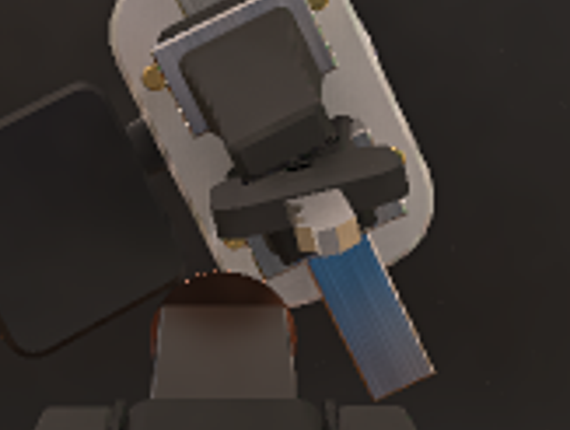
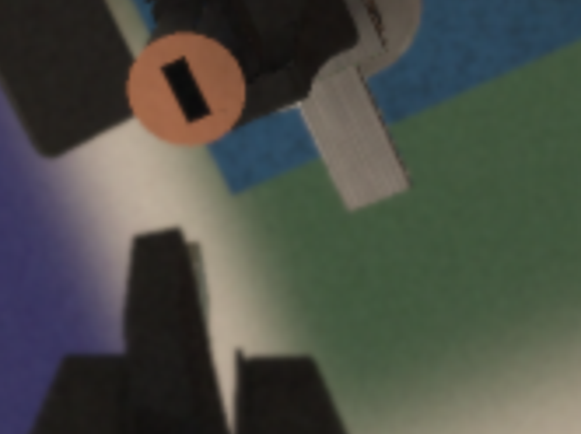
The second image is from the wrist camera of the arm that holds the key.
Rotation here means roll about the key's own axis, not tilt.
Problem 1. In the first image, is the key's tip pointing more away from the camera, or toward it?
Toward
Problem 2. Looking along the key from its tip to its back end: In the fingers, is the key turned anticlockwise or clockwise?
Clockwise
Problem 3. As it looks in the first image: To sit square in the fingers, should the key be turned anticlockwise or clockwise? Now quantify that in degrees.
Anticlockwise, 13 degrees
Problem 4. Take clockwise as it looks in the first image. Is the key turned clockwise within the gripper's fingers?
Yes
